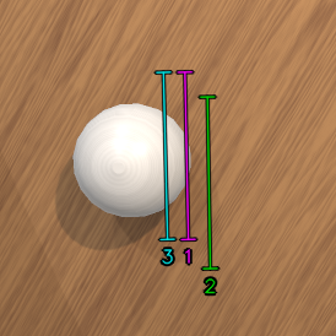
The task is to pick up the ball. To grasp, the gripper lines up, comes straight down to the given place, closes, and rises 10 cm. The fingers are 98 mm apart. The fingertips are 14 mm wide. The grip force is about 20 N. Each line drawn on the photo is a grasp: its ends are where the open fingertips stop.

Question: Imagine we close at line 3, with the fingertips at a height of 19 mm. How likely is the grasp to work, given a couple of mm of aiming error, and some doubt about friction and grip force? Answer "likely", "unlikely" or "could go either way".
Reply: likely
